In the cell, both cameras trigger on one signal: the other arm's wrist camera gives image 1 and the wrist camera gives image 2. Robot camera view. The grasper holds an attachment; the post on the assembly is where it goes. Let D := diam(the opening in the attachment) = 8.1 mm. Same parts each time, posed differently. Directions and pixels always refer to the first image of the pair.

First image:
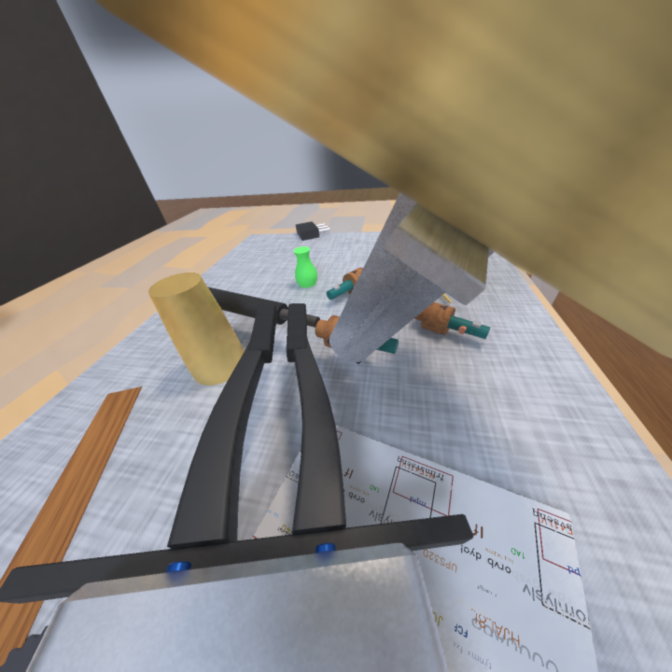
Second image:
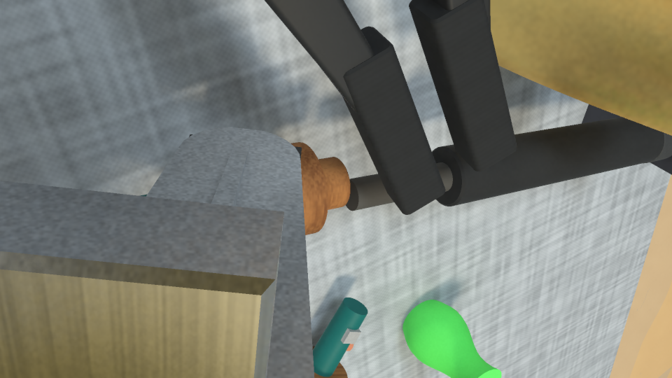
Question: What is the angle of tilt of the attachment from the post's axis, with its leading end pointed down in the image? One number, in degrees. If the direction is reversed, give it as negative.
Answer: 0
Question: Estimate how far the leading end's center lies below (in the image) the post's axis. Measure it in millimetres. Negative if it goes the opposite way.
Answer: +3.5
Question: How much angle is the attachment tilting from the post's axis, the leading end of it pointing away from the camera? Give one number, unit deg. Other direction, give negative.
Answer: 0
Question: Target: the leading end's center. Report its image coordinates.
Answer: (319, 328)
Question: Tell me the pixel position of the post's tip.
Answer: (317, 322)
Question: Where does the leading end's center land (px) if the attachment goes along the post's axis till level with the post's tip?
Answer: (316, 327)
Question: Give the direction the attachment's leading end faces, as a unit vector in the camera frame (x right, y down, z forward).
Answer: [-0.90, -0.22, 0.37]
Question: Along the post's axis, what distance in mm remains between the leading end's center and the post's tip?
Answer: 2.4 mm

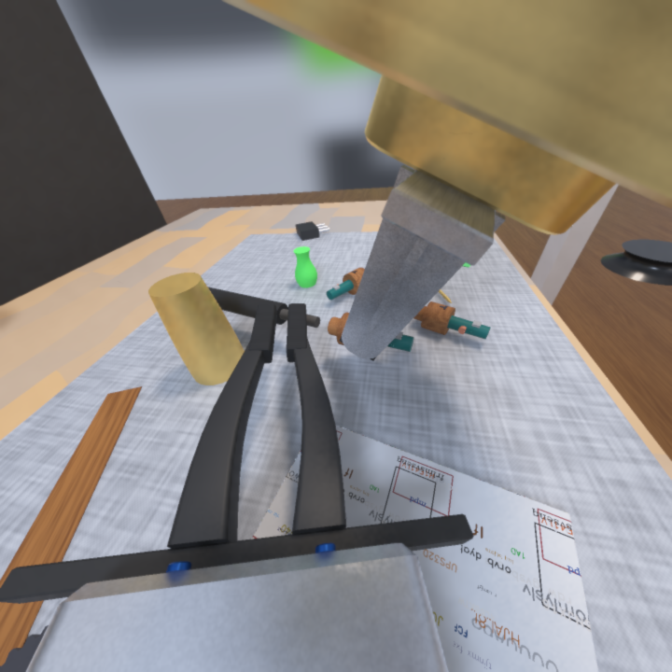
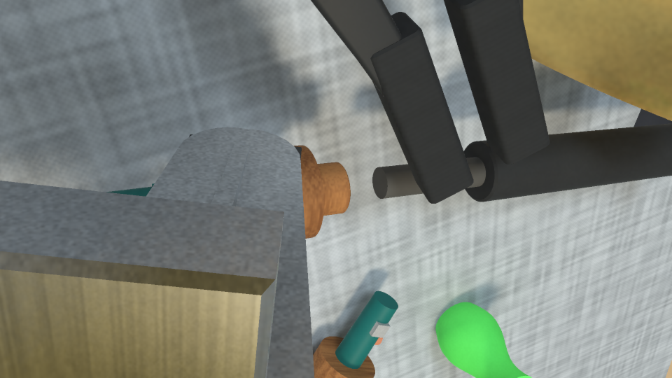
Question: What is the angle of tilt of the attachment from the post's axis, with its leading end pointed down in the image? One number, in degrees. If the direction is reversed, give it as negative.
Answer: 0
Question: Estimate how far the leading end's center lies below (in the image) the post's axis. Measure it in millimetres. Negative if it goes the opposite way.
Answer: 0.0
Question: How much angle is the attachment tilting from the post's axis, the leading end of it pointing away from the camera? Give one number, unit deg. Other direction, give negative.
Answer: 0
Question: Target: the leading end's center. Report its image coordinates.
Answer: (331, 325)
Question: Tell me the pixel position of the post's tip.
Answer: (317, 322)
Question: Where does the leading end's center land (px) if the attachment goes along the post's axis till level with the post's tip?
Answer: (317, 322)
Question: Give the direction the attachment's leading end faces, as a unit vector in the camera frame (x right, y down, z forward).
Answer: [-0.90, -0.22, 0.38]
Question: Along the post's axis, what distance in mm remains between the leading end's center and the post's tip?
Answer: 10.3 mm
